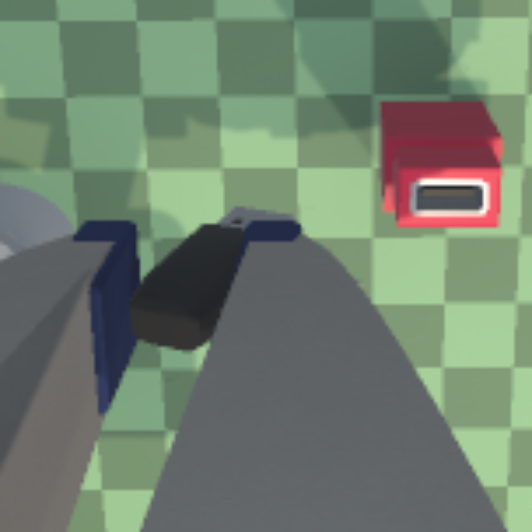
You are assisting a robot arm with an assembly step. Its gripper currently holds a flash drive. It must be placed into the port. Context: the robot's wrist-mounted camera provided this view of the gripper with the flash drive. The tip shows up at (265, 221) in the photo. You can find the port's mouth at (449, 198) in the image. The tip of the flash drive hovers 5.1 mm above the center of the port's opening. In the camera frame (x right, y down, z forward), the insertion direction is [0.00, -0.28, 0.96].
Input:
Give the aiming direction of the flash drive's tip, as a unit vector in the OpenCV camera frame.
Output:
[0.35, -0.34, 0.87]
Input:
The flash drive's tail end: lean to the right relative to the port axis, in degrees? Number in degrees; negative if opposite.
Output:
-21
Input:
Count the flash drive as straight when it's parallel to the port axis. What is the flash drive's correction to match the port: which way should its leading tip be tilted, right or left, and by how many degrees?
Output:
Left, 21 degrees
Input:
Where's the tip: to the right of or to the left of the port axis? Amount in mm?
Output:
Left, 34.1 mm
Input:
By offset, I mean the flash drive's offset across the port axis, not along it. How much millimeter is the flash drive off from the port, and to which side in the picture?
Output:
34.1 mm to the left
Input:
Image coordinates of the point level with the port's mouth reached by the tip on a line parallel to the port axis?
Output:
(267, 210)
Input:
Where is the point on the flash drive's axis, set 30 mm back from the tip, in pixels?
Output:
(182, 305)
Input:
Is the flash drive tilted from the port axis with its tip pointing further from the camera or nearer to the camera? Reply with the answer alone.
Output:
Nearer
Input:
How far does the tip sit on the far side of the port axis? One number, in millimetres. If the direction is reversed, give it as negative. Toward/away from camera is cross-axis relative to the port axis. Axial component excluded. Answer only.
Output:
1.3
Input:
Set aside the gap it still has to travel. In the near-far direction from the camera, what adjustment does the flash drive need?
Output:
Move it nearer the camera.
